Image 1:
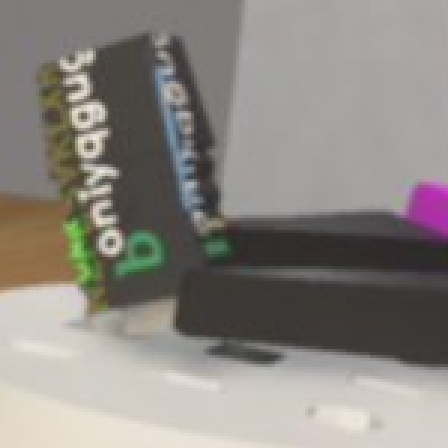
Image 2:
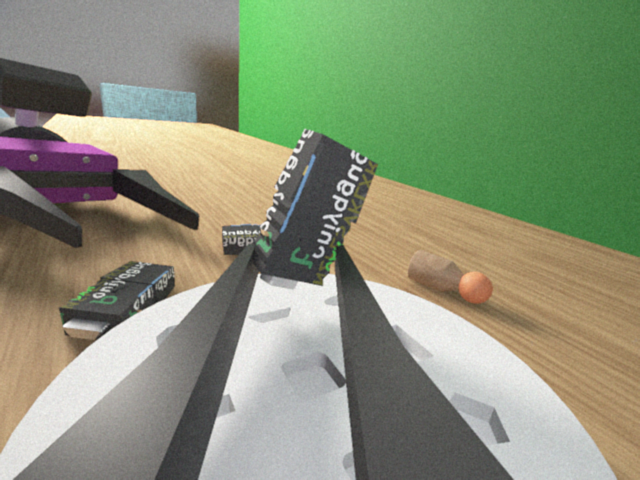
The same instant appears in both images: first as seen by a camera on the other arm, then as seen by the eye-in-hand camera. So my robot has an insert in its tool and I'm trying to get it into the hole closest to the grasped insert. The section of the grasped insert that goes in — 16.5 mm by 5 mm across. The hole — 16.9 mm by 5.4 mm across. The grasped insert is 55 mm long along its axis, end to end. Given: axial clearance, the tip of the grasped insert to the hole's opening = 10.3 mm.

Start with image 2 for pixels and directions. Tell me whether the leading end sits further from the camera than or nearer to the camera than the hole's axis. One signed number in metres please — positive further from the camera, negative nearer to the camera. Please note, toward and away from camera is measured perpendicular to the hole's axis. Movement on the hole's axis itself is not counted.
0.005
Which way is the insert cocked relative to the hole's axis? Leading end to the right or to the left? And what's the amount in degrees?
Left, 19.7°
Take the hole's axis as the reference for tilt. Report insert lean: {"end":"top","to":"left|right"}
{"end":"top","to":"right"}
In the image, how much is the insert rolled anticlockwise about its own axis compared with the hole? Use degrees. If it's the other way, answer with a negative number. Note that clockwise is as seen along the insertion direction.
-1.7
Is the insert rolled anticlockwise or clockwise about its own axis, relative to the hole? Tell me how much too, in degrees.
Clockwise, 1.7°
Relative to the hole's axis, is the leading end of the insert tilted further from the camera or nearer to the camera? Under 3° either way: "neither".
Nearer
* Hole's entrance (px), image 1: (189, 381)
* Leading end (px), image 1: (168, 329)
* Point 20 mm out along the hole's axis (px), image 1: (202, 281)
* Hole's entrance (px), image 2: (272, 315)
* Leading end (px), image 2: (280, 284)
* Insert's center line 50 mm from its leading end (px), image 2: (336, 160)
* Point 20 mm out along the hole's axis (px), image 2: (275, 267)
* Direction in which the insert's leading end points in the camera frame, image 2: [-0.41, 0.89, 0.19]
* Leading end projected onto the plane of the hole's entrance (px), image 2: (278, 307)
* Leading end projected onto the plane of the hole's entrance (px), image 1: (162, 380)
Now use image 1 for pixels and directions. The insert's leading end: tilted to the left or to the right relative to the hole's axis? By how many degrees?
Right, 18.6°
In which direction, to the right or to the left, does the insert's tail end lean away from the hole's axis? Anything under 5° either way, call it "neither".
Left
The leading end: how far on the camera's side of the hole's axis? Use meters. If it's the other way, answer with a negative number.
0.002
